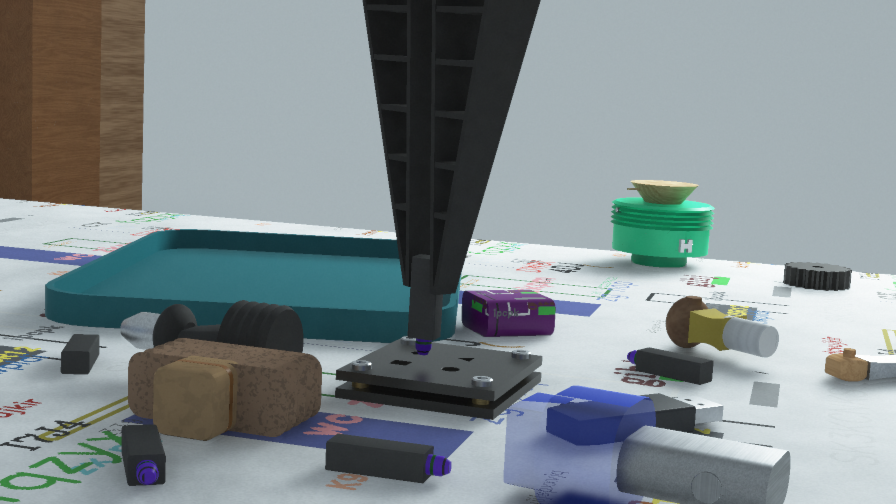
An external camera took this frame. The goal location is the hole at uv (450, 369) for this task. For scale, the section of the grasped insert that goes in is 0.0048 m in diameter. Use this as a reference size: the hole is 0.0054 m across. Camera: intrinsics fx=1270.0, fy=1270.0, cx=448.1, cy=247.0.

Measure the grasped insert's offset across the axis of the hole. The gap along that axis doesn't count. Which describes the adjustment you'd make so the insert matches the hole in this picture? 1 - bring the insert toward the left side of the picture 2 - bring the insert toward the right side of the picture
2
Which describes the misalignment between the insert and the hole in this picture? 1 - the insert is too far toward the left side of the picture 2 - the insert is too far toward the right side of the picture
1
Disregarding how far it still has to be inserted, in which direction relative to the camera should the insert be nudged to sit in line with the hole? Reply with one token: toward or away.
toward
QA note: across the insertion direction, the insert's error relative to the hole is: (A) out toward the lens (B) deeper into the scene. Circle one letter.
B
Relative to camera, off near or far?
Far
